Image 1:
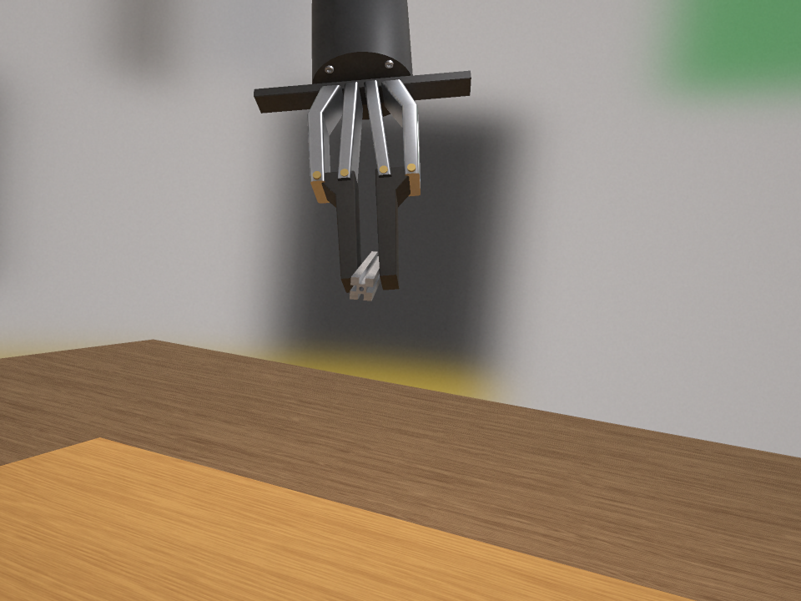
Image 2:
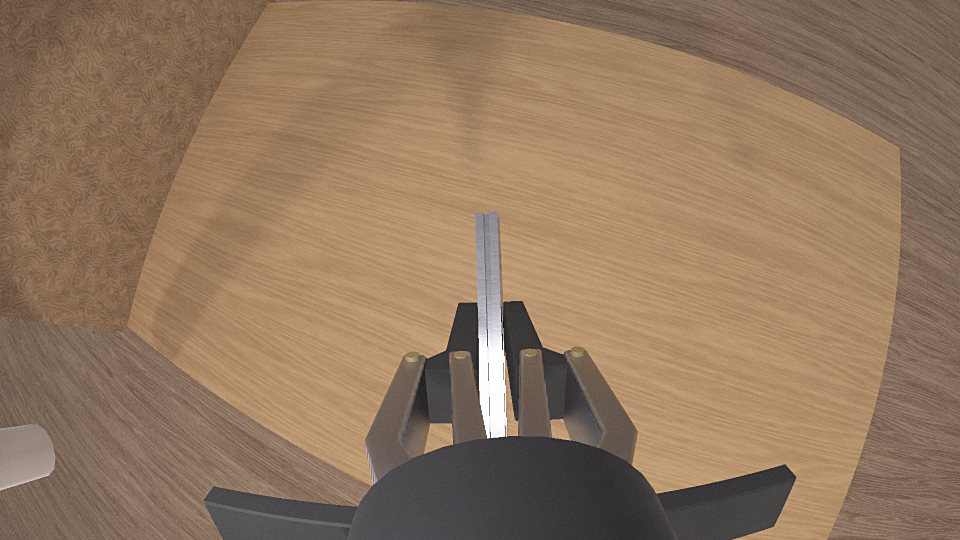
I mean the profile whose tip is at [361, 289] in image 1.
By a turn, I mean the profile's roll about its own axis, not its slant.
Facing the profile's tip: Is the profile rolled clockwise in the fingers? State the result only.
yes
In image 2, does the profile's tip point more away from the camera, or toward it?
away
